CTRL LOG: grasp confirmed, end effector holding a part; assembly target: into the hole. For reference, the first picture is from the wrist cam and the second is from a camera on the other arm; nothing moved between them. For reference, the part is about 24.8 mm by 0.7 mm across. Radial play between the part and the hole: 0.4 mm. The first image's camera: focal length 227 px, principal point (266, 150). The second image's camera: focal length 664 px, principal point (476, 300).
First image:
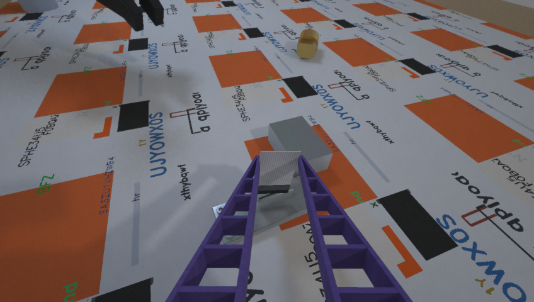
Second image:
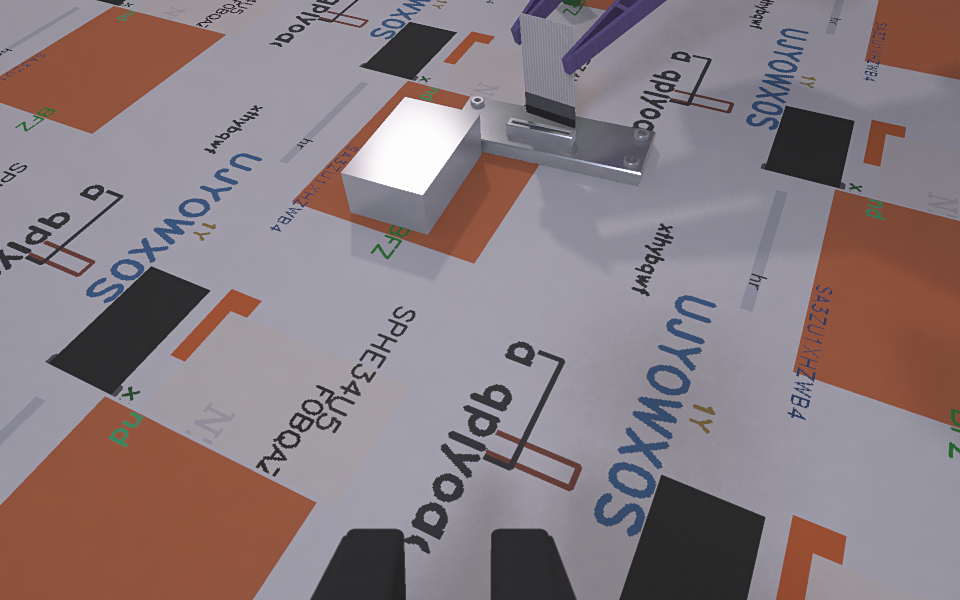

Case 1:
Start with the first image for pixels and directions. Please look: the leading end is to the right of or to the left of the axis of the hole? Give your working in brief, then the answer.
Leading end at (271, 193), hole at (274, 192)
Gap along the axis ≈ 3.7 mm
Pushed straight in, it lands at (271, 195)
Its miss has a component of 3.3 px to the left
Scale that way ≈ 1.34 px/mm
Offset = 3.3 / 1.34 = 2.5 mm
=> left

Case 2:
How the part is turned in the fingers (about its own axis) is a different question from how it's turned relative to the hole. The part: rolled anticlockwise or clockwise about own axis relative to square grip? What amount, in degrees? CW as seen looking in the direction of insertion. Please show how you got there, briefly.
Across its leading end, its midline runs from (254, 193) to (287, 192)
Square in the fingers, that would run from (254, 191) to (287, 194)
So it's rolled about 8° anticlockwise
=> 8° anticlockwise

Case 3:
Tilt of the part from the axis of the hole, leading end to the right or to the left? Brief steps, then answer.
Leading end at (271, 193)
30 mm back along its center line: (277, 166)
If it were straight, that would be at (273, 166)
The difference has a component of 4.2 px to the right
At about 1.57 px/mm, that's 4.2 / 1.57 = 2.7 mm
Its upper end leans asin(2.7 / 30) = 5° that way, so its leading end points to the left
=> left

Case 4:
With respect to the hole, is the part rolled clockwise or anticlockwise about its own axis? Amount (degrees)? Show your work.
Across its leading end, its midline runs from (254, 193) to (287, 192)
Matched to the hole, that would run from (256, 197) to (285, 188)
So it's rolled about 18° clockwise
=> 18° clockwise

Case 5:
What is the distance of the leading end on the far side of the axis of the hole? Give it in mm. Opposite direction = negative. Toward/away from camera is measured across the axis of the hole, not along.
-3.1

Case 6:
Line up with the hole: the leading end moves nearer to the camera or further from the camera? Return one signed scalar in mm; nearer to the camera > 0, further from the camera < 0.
-3.1

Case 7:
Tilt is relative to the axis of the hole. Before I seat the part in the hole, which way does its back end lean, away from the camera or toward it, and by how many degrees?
Away from the camera, by 2 degrees.

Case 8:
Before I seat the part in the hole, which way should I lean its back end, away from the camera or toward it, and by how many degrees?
Toward the camera, by 2 degrees.
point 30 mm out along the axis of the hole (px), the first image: (277, 167)
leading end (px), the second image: (550, 119)
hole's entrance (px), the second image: (540, 127)
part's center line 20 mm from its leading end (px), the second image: (548, 76)
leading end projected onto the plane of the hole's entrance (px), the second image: (549, 126)

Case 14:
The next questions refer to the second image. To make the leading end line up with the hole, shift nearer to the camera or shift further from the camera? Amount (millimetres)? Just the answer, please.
0.4 mm nearer
